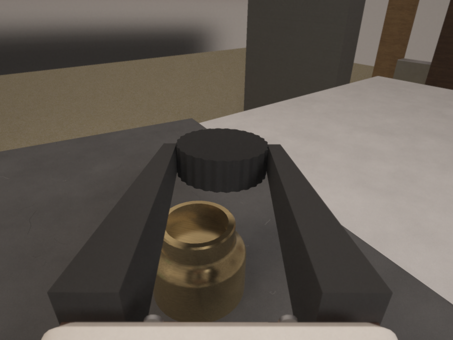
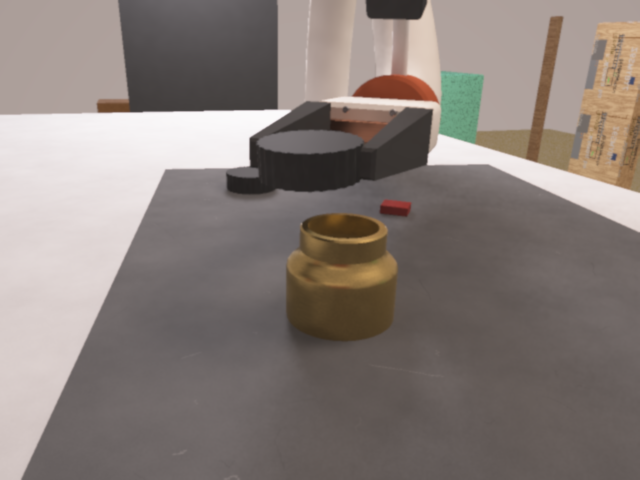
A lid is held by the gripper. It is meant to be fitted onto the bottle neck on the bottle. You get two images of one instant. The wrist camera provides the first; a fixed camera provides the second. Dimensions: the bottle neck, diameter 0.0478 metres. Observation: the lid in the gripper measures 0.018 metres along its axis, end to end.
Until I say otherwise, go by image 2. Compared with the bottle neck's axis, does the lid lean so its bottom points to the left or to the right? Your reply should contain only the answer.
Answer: Right
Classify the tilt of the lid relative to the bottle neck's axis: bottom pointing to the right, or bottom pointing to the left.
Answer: Right
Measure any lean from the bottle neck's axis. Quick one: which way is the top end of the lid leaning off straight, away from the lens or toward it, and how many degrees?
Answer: Toward the lens, 3°
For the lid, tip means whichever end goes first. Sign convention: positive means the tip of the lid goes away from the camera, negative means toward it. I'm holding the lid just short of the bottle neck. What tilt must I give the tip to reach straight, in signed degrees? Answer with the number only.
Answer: -3
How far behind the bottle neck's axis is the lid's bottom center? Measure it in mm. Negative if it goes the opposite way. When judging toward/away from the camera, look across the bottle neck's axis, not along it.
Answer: -6.9
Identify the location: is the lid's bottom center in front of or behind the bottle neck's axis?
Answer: In front
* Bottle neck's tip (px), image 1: (196, 221)
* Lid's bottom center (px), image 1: (221, 170)
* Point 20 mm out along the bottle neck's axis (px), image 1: (195, 194)
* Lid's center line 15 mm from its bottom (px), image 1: (222, 147)
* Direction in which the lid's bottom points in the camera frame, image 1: [-0.03, 0.90, 0.43]
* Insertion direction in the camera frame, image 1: [-0.01, 0.88, 0.48]
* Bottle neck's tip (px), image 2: (343, 225)
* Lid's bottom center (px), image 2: (311, 176)
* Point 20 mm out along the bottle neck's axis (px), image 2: (345, 190)
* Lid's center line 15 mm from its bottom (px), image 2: (310, 147)
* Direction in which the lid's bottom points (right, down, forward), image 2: [0.01, 0.92, 0.40]
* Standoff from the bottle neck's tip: 28.9 mm
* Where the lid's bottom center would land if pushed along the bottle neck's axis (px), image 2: (310, 229)
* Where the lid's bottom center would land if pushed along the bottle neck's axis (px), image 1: (221, 210)
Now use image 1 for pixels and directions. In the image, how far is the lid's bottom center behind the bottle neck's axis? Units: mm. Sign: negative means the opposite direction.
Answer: 11.4
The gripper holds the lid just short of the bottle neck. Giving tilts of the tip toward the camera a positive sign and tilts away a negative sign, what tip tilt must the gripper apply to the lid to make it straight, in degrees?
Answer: -3°
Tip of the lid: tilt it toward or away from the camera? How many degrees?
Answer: Away, 3°
